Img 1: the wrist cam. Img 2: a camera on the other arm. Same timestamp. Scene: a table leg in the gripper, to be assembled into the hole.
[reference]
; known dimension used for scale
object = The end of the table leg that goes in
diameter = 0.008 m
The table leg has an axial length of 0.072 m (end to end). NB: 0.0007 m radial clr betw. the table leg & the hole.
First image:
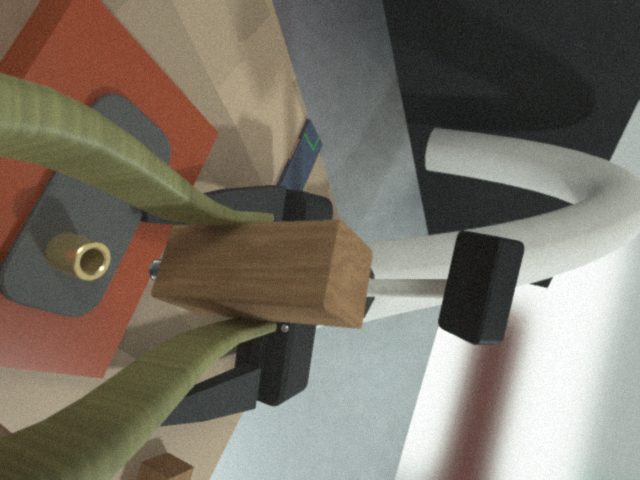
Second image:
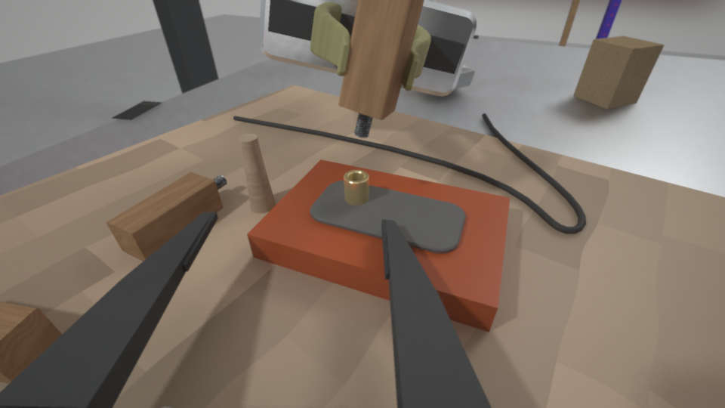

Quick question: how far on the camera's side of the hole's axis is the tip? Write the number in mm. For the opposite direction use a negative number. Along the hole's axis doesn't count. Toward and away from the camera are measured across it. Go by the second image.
+3.6
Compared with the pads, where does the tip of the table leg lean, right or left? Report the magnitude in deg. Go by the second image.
0.0°
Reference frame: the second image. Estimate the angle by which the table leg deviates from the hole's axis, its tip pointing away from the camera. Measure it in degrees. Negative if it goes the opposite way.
-4.4
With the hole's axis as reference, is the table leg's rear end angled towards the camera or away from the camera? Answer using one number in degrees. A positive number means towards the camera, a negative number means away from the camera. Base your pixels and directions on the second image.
-4.4
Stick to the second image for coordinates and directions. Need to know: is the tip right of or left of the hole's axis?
right
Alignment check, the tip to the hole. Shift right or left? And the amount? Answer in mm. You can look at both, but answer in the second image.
left, 3.0 mm
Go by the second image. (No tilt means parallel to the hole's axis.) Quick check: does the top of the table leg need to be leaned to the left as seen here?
Yes.
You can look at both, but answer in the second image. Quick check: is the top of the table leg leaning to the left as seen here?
No.
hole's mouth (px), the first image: (93, 261)
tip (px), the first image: (157, 270)
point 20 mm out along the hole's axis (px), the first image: (132, 274)
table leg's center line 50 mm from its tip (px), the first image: (279, 274)
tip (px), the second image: (361, 135)
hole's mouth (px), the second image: (356, 176)
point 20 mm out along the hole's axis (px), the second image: (355, 144)
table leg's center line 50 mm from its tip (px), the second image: (385, 31)
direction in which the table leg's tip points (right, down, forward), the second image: [-0.22, 0.83, 0.52]
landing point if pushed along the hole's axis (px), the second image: (361, 179)
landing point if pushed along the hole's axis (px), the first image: (103, 252)
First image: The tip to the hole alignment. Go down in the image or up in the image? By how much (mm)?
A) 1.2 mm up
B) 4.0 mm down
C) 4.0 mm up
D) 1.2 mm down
B
